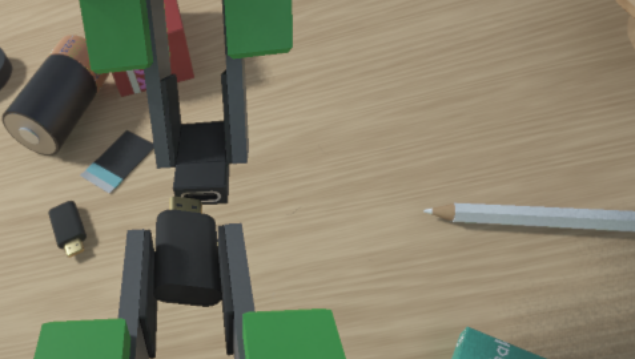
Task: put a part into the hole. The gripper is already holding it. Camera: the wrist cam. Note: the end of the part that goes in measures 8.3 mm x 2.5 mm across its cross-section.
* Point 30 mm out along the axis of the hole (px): [191, 307]
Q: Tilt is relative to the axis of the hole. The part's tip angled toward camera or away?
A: away
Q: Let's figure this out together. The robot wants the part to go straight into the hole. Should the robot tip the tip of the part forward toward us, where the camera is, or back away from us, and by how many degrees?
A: Forward toward us, 9.9 degrees.
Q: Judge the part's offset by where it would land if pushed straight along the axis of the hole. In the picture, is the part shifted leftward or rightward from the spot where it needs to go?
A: It's shifted leftward.
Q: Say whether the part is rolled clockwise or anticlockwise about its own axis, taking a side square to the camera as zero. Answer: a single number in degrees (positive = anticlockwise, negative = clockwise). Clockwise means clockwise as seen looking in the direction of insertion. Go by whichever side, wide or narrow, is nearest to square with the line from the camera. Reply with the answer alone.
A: -12.6
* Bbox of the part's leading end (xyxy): [169, 195, 201, 206]
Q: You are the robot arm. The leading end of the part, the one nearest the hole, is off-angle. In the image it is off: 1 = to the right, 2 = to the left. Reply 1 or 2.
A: 2
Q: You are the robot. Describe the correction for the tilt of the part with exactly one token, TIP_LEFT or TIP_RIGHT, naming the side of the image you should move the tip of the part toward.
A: TIP_RIGHT
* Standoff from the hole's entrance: 1.1 mm
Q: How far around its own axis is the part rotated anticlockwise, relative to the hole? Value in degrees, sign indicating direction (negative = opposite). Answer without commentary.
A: -21.0
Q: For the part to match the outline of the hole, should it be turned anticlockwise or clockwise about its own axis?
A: Anticlockwise
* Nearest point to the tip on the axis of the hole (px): [200, 200]
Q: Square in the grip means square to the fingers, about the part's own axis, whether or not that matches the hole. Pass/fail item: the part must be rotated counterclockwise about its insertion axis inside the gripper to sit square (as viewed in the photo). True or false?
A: True
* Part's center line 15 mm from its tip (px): [186, 245]
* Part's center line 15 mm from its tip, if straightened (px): [179, 251]
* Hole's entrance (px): [200, 196]
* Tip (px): [185, 200]
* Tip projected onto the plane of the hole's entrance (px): [185, 197]
